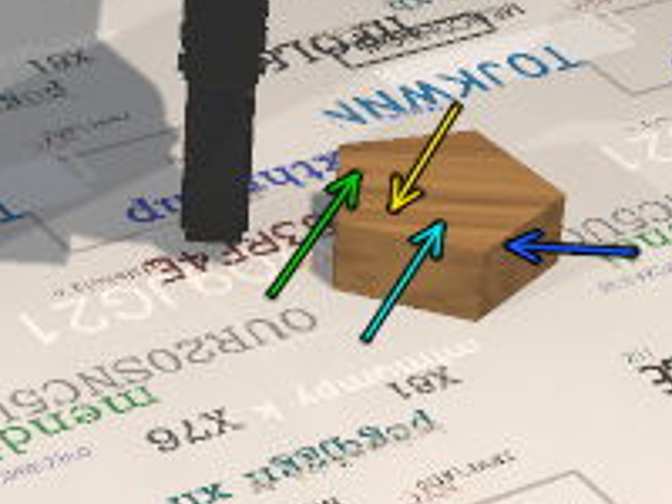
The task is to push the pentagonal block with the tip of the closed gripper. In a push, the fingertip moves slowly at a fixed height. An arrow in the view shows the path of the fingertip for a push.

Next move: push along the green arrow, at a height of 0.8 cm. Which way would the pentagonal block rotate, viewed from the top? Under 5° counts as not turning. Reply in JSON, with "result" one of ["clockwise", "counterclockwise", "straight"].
{"result": "clockwise"}
